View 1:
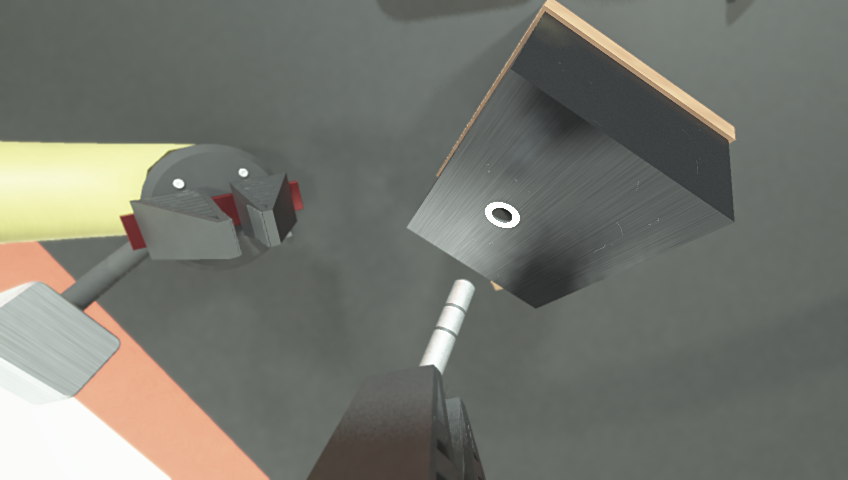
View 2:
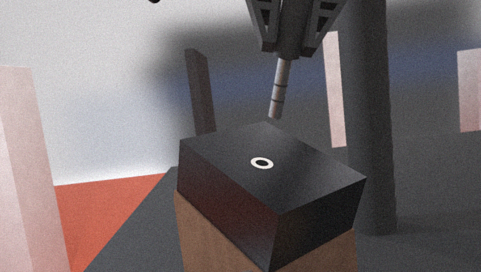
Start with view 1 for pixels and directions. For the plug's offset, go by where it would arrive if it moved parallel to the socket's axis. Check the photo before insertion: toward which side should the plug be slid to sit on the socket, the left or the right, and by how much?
The right, 2 mm

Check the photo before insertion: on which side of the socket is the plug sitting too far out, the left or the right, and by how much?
The left, 2 mm

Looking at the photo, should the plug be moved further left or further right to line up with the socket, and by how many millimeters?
Further right, 2 mm

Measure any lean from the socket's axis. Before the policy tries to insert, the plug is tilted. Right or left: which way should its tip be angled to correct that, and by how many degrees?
Right, 2 degrees

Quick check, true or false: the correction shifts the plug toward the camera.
True
